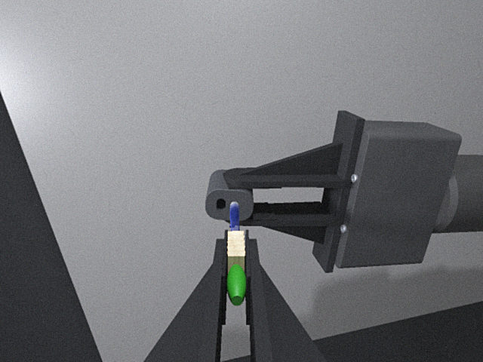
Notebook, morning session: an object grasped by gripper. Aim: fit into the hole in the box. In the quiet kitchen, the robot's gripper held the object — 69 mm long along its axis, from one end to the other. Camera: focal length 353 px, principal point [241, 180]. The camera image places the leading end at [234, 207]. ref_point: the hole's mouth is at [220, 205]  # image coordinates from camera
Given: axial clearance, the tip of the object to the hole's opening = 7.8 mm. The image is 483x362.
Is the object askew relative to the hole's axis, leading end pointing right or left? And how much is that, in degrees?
Left, 1.5 degrees
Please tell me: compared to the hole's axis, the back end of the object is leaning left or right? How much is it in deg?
Right, 1.5 degrees
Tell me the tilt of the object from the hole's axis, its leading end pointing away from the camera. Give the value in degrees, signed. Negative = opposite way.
-2.7
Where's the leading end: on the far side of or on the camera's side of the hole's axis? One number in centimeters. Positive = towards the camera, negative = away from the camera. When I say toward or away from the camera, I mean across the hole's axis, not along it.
0.31
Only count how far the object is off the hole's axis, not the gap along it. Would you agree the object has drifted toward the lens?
Yes
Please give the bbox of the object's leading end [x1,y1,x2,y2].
[230, 201, 238, 212]
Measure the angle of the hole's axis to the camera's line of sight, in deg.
26.3 degrees
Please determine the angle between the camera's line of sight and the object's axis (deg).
29.3 degrees
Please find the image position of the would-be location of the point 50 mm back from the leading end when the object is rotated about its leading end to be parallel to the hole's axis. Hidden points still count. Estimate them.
[233, 261]
